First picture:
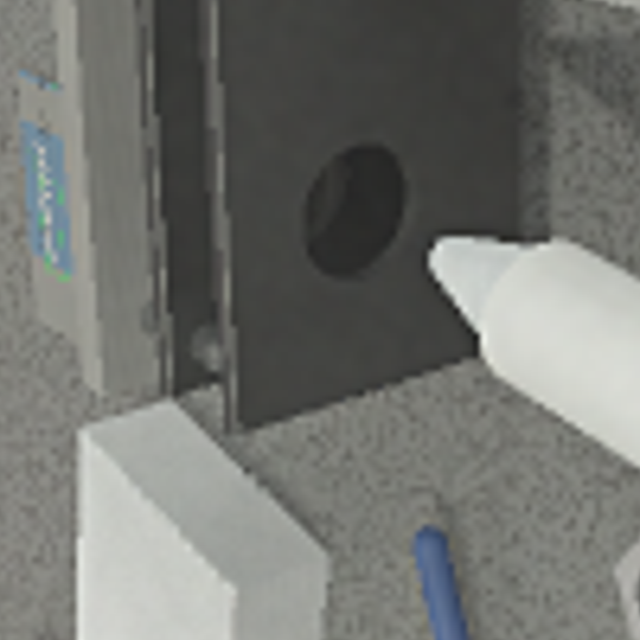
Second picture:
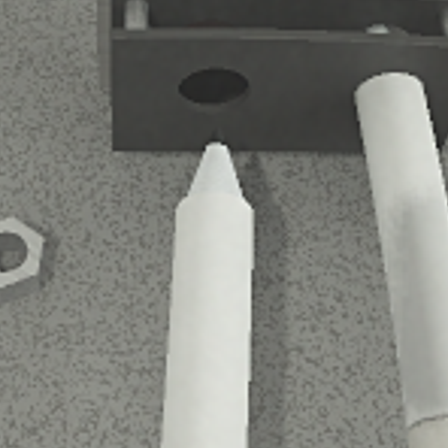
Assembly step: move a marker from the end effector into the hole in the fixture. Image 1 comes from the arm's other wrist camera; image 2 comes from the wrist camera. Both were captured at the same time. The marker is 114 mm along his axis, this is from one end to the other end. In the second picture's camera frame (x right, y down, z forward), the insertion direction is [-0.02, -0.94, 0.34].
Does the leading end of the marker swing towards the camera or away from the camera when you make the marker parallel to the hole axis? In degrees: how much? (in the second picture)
towards, 1.8 deg
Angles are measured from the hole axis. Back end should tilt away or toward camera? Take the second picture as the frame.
away
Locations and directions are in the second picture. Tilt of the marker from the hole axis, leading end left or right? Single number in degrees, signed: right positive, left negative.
5.8
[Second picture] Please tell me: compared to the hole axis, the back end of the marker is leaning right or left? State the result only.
left
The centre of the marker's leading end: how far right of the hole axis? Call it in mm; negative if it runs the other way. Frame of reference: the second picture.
0
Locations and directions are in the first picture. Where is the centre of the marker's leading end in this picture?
[418, 238]
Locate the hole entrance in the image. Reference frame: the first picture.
[361, 212]
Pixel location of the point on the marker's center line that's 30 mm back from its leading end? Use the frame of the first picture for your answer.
[599, 347]
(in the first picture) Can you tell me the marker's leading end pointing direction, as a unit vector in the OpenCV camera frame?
[-0.71, -0.40, 0.58]
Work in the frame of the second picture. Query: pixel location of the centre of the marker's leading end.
[217, 130]
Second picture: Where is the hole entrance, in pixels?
[213, 91]
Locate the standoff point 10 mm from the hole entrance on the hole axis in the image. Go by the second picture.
[217, 127]
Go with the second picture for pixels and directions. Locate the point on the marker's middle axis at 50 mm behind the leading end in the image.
[209, 343]
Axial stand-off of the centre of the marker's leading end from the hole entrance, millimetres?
11 mm
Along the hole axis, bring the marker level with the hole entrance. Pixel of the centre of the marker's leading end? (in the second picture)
[213, 90]
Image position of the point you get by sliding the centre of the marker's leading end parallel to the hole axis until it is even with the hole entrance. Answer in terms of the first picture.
[360, 213]
